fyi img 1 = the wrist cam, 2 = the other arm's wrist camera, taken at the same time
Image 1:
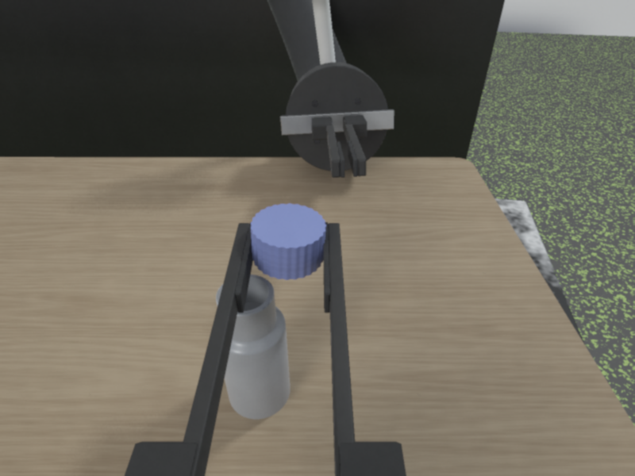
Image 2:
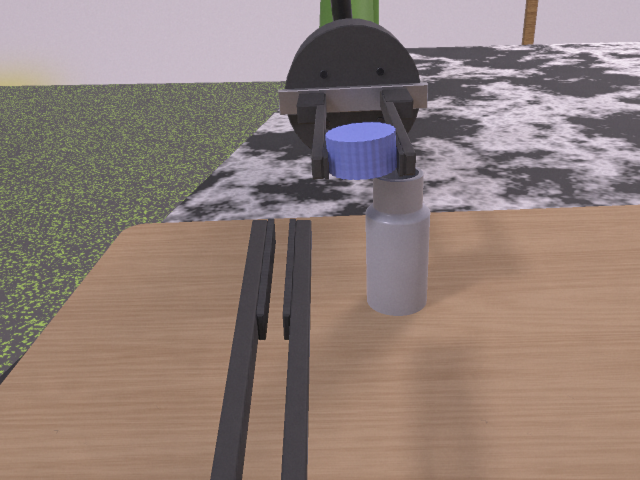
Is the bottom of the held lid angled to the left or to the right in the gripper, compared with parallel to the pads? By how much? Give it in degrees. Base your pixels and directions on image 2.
3° right

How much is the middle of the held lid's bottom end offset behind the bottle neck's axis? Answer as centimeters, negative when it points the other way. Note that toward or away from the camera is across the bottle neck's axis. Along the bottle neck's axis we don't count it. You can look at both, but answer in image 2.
-1.54

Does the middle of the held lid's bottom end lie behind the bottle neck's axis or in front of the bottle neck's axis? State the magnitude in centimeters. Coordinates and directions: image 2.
1.54 cm in front

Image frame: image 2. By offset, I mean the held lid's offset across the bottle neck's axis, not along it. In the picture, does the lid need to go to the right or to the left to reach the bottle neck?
It needs to go to the right.

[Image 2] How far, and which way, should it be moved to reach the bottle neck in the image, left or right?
15.4 mm right

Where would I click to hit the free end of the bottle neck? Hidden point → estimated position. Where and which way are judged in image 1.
[245, 293]

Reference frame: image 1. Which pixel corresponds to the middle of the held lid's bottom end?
[288, 255]

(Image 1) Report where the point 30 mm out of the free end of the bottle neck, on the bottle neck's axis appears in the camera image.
[235, 233]

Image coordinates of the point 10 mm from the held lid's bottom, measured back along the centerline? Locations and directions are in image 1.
[288, 236]

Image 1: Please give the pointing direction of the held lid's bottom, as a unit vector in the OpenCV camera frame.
[-0.05, 0.79, 0.62]

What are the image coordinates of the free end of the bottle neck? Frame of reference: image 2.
[398, 172]

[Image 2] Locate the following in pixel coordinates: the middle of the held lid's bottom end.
[362, 167]

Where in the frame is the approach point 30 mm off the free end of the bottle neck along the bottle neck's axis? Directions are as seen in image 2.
[398, 106]

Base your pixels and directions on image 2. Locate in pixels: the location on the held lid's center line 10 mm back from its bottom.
[361, 145]

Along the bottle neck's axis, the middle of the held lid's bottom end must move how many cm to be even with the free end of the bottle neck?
0.77 cm

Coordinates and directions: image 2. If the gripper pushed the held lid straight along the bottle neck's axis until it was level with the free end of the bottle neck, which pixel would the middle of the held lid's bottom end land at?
[363, 184]

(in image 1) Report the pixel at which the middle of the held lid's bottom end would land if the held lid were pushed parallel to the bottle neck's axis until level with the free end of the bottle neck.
[289, 269]
